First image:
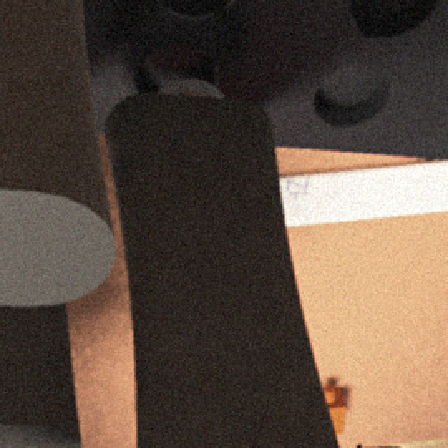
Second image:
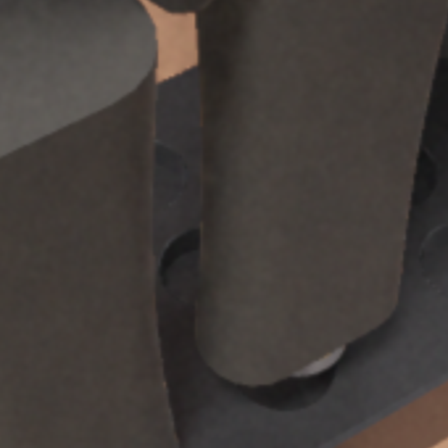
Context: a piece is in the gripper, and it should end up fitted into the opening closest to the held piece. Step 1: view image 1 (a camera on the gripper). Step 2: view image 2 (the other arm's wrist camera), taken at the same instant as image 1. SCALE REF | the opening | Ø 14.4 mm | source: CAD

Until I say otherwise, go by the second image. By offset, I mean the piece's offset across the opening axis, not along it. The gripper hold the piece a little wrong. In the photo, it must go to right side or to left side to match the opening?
Left side

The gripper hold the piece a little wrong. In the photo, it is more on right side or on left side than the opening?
Right side

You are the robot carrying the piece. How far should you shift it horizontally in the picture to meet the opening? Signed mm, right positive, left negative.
-1.1 mm

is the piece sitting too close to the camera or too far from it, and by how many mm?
too far from the camera, 0.6 mm

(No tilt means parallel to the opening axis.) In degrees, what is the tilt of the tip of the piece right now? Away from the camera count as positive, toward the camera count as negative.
-2°

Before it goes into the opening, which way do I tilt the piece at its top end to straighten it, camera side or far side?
Camera side

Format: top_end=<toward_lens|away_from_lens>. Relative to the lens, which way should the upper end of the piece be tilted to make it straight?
top_end=toward_lens
